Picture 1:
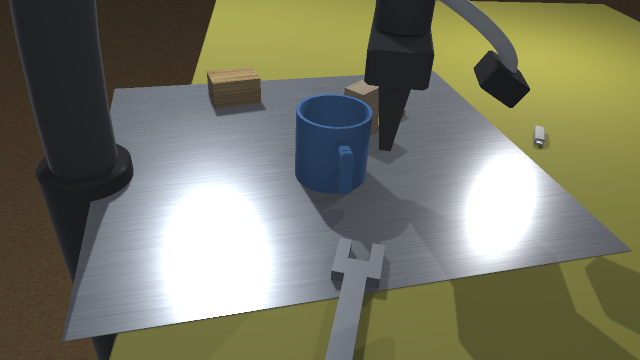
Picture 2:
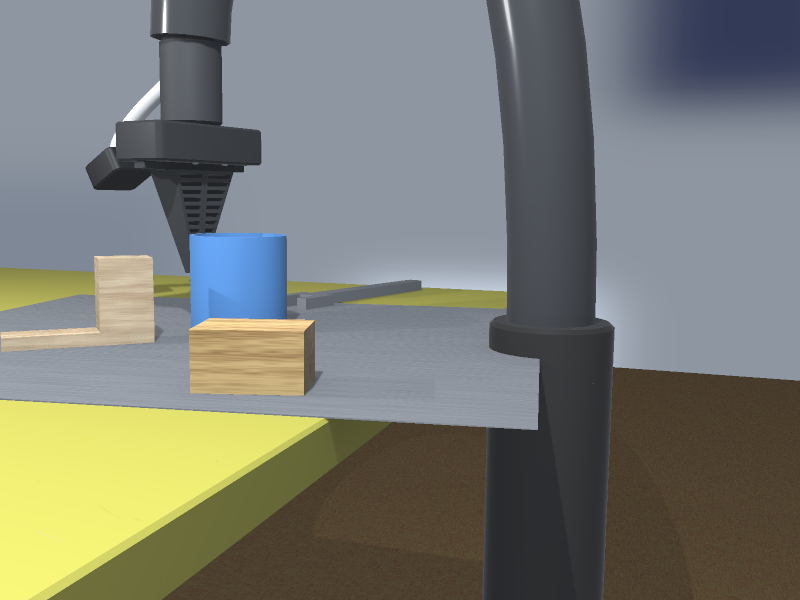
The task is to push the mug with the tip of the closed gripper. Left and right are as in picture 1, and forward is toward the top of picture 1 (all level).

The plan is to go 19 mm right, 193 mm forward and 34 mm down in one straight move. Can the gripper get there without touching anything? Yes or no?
No
